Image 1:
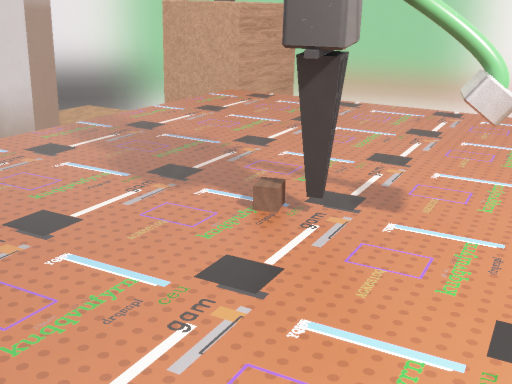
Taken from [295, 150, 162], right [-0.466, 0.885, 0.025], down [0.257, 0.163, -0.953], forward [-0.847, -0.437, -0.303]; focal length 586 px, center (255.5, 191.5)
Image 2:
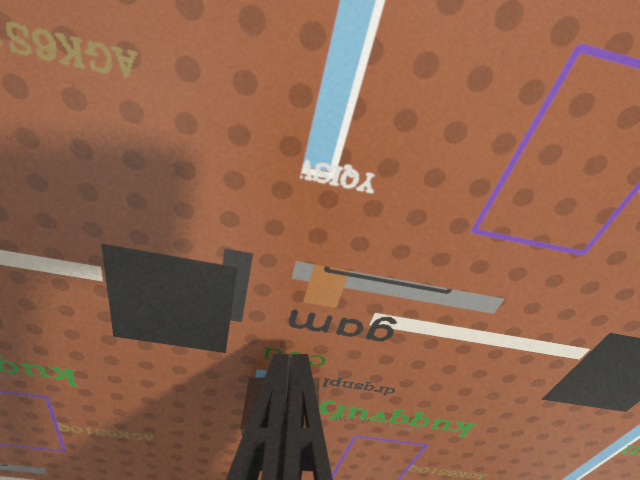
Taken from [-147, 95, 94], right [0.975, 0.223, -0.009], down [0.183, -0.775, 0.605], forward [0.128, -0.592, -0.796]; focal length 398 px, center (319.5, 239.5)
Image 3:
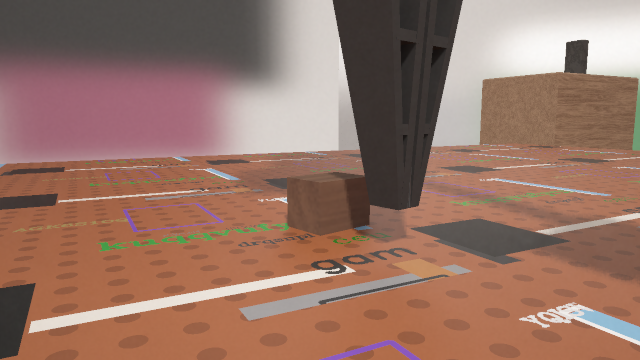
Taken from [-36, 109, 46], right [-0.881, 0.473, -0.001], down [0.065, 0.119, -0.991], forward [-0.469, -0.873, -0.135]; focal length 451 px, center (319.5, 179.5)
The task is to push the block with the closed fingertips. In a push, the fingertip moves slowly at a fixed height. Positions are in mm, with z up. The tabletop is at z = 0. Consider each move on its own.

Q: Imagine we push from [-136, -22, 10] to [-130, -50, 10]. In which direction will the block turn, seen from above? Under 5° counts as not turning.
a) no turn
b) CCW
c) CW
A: a

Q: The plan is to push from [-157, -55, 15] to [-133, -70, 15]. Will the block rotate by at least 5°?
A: Yes
